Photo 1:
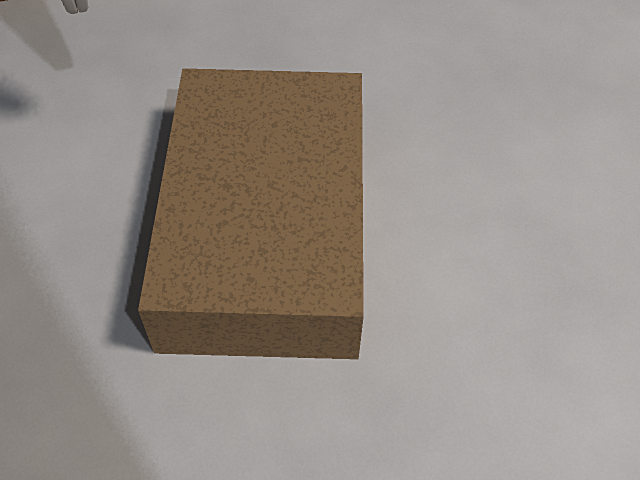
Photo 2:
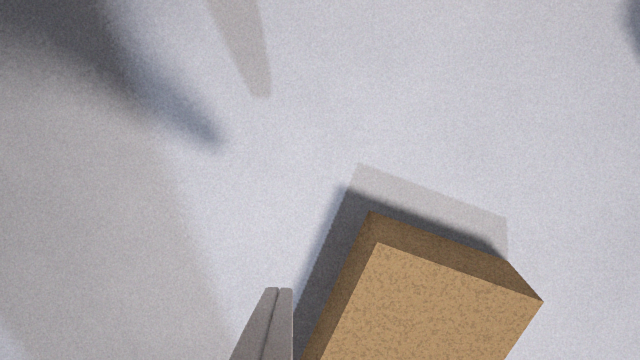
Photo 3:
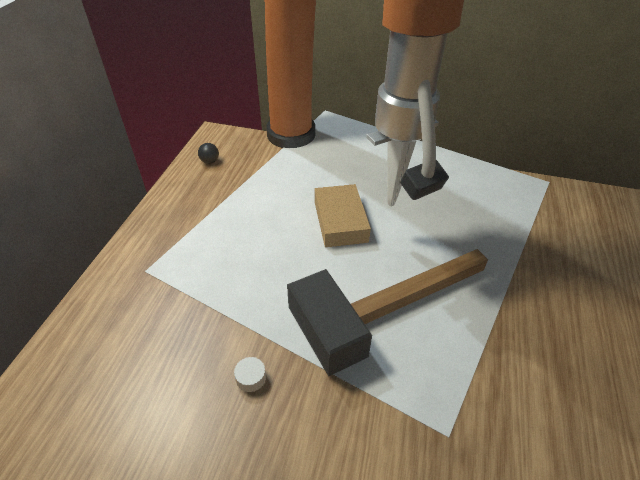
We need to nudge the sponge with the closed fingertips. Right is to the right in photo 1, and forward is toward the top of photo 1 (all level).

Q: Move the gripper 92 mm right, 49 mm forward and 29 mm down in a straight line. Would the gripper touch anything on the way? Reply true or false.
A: false
